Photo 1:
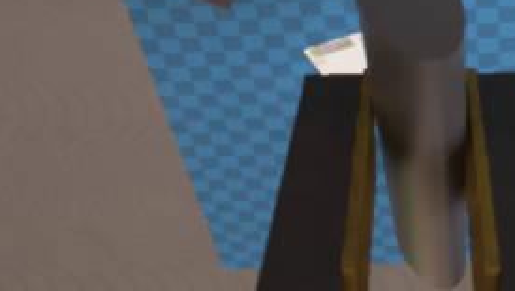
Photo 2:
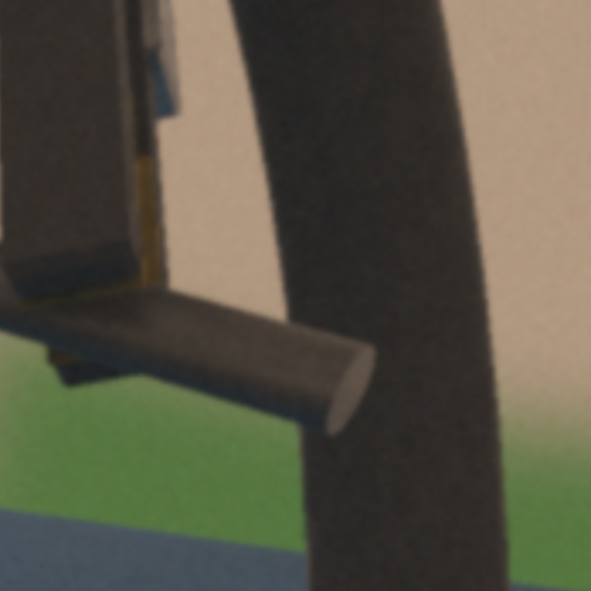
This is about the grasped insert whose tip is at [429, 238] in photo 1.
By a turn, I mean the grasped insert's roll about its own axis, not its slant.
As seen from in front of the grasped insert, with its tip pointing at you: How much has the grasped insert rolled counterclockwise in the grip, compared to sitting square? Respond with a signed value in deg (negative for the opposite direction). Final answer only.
-29
